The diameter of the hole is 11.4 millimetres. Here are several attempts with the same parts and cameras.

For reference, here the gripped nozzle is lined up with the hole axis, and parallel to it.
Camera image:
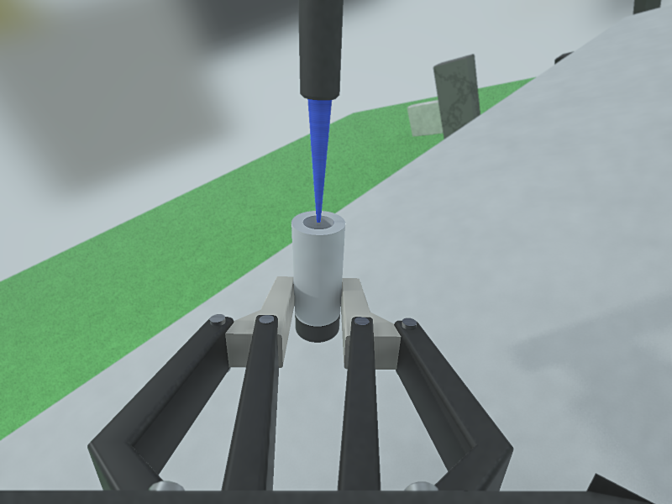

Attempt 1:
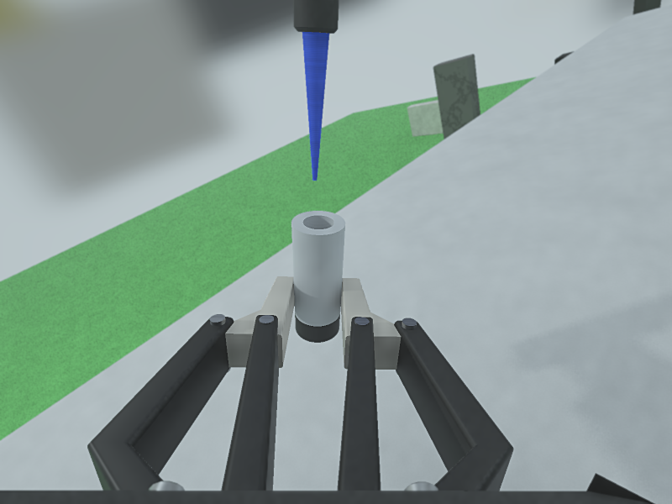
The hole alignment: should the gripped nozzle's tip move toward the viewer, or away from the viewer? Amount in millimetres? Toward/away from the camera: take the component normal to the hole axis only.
1.3 mm away
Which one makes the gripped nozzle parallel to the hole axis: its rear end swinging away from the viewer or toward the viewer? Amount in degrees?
0.1° toward

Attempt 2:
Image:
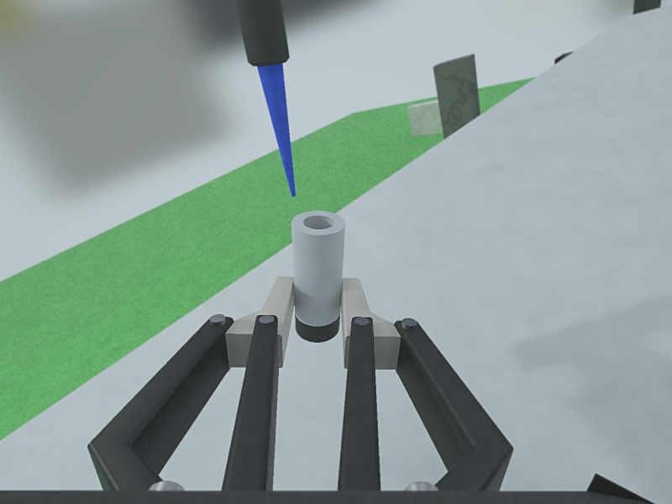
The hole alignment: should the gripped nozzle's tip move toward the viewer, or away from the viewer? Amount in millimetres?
2.9 mm toward
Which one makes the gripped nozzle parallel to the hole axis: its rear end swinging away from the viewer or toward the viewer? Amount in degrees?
2.8° away

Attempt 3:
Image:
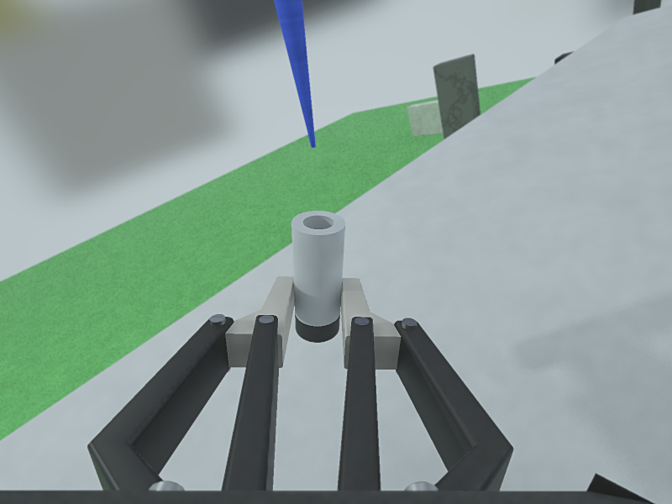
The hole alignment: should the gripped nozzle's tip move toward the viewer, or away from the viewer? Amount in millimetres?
0.0 mm
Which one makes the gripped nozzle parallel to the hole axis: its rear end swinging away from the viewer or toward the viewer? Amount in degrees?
6.0° away

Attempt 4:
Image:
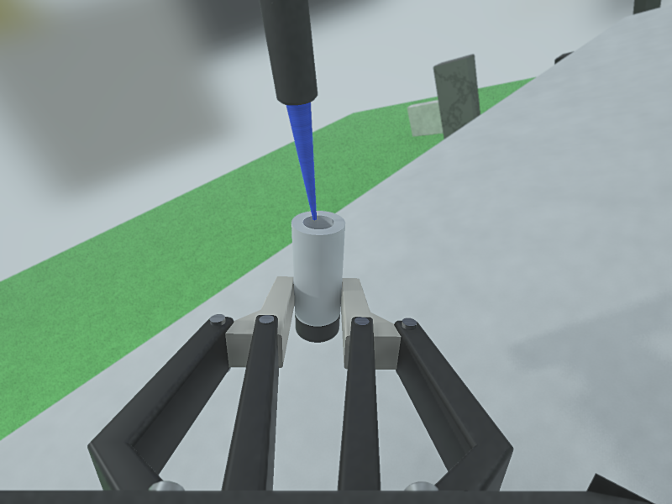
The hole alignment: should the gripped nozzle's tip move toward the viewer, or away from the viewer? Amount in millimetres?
1.2 mm toward
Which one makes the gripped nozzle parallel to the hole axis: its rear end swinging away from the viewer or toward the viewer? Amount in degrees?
7.8° away

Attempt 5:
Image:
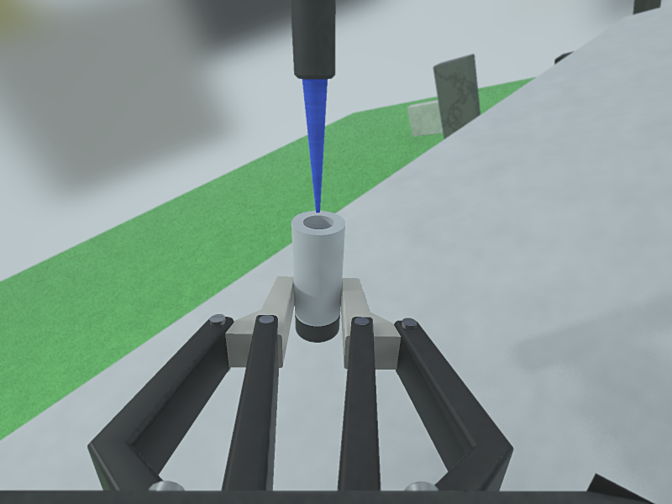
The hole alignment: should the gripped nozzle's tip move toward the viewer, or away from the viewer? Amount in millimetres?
3.0 mm away
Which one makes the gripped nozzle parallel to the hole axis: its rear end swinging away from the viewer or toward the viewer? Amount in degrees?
2.3° toward

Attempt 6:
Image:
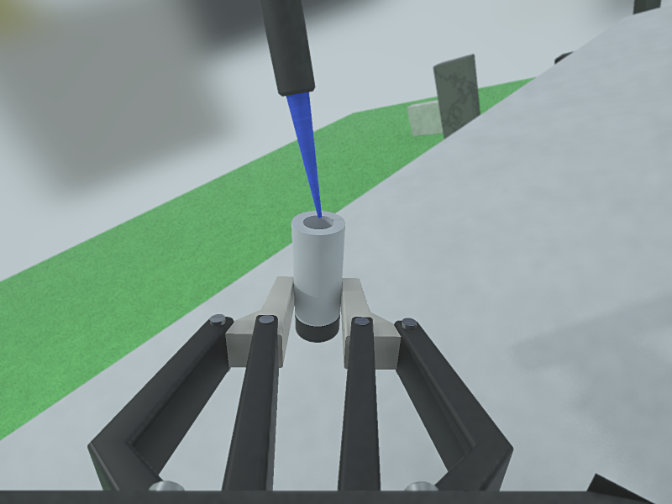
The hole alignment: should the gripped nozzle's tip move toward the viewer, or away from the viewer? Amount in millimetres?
1.5 mm toward
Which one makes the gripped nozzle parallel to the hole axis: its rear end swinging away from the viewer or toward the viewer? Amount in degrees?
7.1° toward

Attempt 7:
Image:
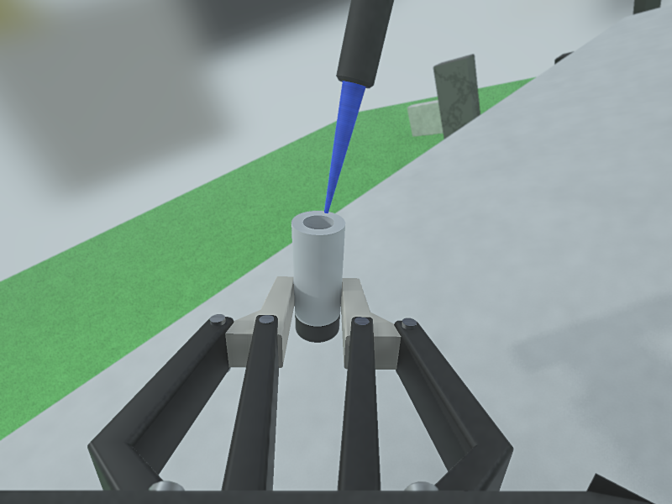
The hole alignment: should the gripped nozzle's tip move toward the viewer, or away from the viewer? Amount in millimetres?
2.8 mm away
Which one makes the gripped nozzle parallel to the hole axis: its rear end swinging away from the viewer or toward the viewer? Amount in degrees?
9.7° toward
